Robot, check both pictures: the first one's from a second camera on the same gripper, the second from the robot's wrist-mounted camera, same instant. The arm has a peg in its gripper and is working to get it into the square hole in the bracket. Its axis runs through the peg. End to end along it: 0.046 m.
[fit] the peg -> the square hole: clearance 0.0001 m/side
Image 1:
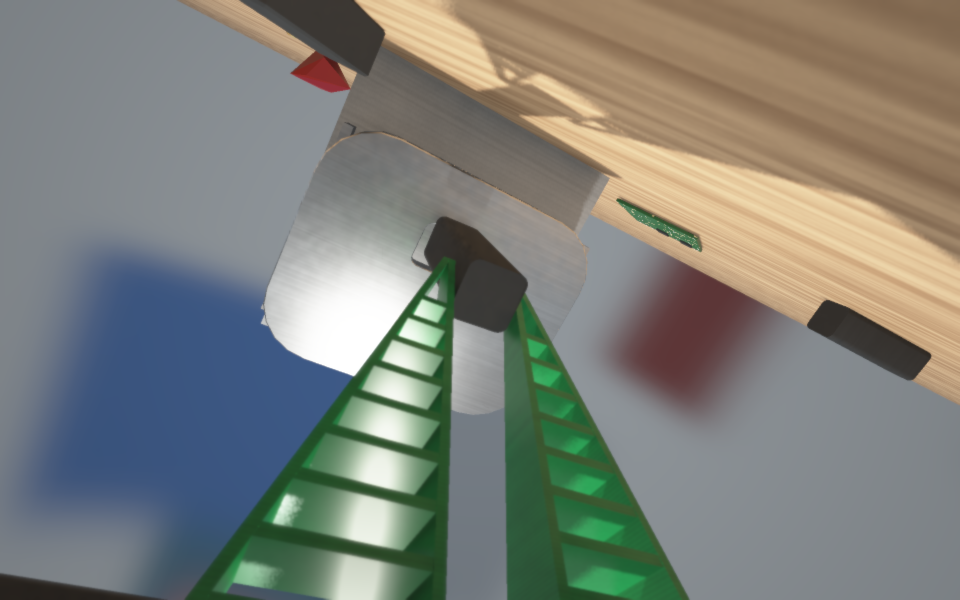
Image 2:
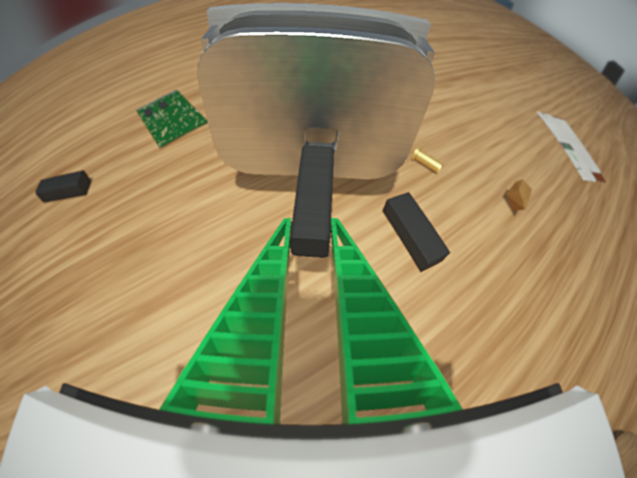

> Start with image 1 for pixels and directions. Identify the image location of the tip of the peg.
(452, 244)
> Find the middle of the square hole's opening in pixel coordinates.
(439, 251)
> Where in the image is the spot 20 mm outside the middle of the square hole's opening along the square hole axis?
(447, 269)
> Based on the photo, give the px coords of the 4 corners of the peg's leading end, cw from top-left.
(439, 213), (482, 231), (463, 273), (421, 257)
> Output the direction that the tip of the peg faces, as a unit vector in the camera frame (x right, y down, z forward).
[-0.23, -0.35, 0.91]
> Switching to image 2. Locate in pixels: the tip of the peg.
(317, 157)
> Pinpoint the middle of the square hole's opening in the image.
(321, 140)
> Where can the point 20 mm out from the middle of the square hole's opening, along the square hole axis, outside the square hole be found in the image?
(321, 173)
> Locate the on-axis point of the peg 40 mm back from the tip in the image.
(310, 234)
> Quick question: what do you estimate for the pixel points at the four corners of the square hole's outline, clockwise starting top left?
(305, 127), (338, 129), (335, 152), (304, 151)
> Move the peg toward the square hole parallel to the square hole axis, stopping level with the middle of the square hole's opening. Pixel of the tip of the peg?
(317, 147)
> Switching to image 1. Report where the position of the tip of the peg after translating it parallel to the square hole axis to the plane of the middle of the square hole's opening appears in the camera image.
(449, 239)
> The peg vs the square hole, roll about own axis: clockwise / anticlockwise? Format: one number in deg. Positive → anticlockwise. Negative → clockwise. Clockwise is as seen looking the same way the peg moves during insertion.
3
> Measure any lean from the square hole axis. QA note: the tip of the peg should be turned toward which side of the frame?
Right
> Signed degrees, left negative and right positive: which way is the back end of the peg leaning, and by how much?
+3°
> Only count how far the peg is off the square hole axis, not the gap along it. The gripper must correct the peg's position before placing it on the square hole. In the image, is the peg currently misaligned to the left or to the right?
To the right
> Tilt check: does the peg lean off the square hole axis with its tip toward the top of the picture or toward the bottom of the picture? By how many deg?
up, 1 degree
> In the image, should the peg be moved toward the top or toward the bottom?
Bottom
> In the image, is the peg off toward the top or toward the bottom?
Top
